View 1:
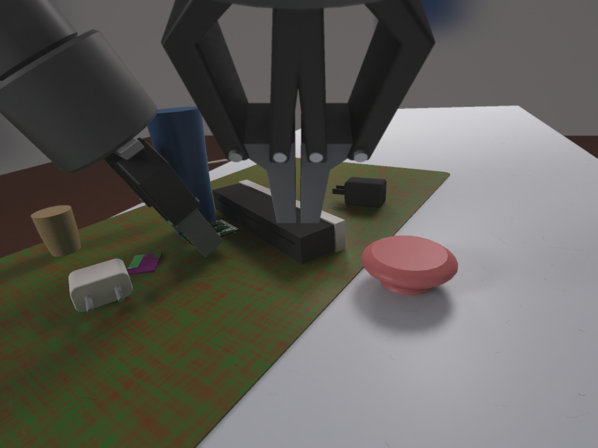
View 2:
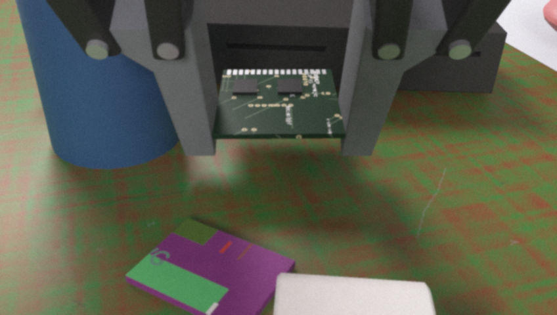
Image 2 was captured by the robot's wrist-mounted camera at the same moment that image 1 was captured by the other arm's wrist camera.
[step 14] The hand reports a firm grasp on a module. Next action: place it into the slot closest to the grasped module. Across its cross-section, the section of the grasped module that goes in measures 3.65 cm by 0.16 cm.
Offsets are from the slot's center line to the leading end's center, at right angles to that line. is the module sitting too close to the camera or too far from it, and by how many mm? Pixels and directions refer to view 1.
too close to the camera, 0.9 mm
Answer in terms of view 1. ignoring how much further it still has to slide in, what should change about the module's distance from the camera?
make it farther
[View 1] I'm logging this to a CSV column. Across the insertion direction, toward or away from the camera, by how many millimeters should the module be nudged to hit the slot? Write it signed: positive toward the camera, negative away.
-0.9
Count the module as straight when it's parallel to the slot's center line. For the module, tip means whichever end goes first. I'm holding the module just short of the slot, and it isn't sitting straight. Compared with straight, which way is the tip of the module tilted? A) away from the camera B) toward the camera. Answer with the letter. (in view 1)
A
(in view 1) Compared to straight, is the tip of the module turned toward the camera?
No
